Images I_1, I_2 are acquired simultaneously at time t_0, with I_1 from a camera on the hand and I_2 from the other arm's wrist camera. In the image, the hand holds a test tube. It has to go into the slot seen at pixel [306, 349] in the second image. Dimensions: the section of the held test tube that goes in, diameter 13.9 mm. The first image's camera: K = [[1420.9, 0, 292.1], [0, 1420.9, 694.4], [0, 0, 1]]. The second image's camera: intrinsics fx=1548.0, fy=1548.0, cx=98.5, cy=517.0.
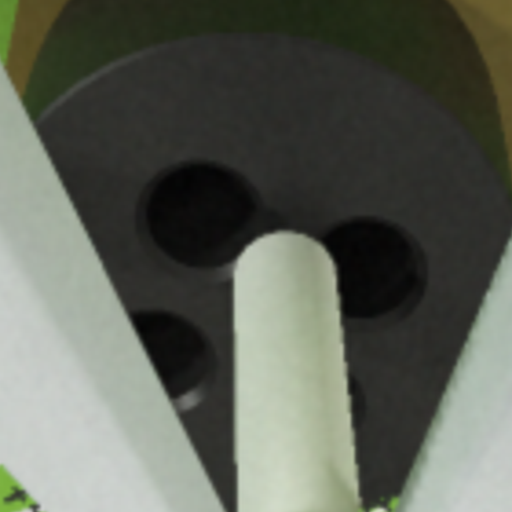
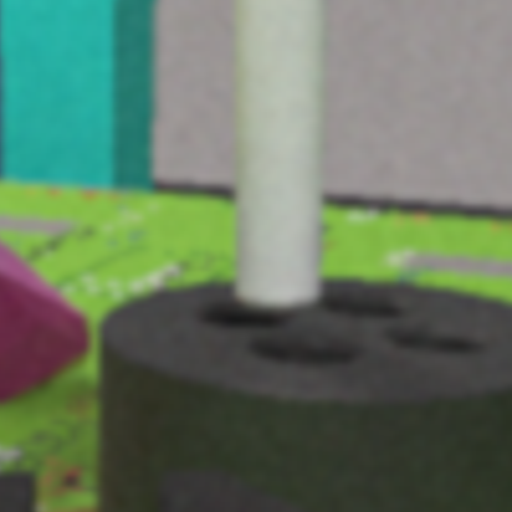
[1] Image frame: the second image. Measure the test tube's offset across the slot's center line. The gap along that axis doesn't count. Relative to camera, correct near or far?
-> Near

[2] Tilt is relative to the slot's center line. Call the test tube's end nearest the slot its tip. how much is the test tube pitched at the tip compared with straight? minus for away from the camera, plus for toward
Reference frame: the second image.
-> +2°

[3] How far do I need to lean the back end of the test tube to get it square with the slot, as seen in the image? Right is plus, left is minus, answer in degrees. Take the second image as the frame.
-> 2°

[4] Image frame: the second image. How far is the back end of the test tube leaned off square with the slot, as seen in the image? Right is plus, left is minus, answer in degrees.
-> -2°

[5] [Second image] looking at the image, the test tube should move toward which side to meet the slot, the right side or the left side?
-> the right side
